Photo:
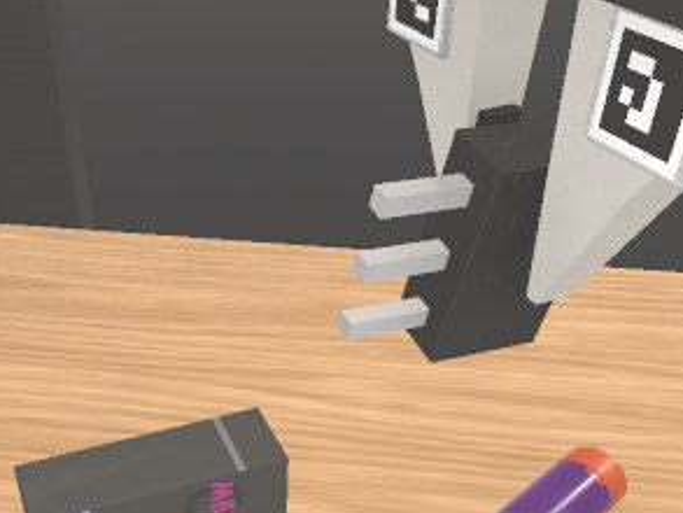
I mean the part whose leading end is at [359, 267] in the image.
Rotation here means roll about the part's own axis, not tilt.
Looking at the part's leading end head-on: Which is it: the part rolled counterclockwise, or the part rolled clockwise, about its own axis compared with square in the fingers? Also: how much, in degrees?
clockwise, 8°

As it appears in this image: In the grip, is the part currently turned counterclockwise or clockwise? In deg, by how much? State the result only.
clockwise, 8°
